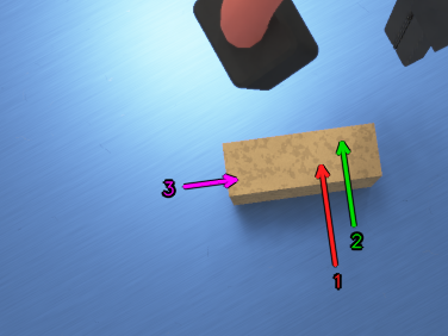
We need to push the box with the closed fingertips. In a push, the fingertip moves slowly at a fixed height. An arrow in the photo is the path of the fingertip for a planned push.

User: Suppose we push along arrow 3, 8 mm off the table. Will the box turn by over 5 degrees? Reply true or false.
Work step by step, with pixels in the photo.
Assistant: The push goes from (184, 186) to (235, 179).
In the photo, it goes mostly right.
The center of mass is at (300, 166). Projected to the push's height, it's at (299, 170).
The push's line passes through the center of mass.
Pushing right, through the center of mass, slides it with almost no turn.
Answer: false
